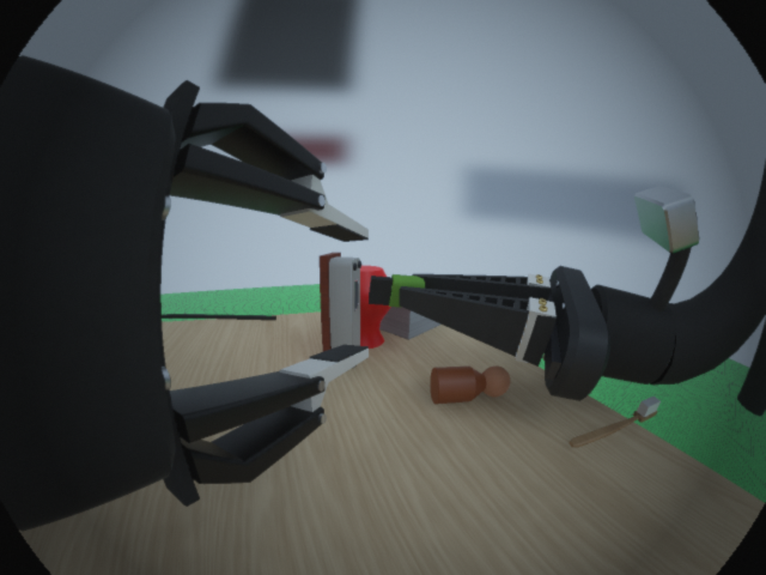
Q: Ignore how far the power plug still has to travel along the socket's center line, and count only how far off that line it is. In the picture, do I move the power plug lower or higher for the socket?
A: Move it lower in the picture.
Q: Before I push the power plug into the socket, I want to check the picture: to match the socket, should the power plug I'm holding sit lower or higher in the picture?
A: lower
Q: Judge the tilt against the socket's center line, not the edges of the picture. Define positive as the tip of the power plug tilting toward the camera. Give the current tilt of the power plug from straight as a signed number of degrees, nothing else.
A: 16.8
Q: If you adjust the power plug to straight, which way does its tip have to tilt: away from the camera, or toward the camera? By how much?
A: Away from the camera, 16.8 degrees
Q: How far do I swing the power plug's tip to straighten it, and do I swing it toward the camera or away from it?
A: 16.8°, away from the camera
